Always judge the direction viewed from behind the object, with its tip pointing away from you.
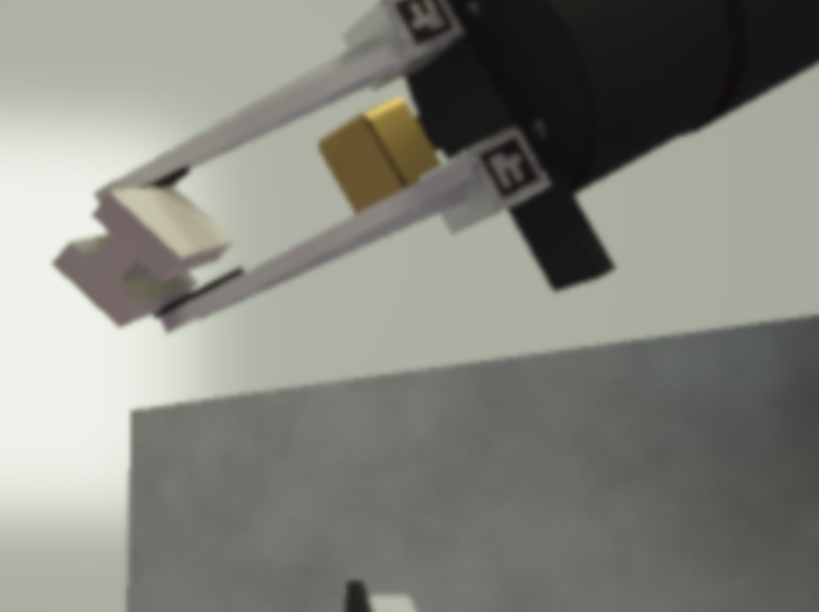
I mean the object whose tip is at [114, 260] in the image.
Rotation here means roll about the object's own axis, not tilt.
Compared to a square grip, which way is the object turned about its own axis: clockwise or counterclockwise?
Clockwise
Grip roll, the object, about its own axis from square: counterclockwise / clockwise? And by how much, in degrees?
20° clockwise
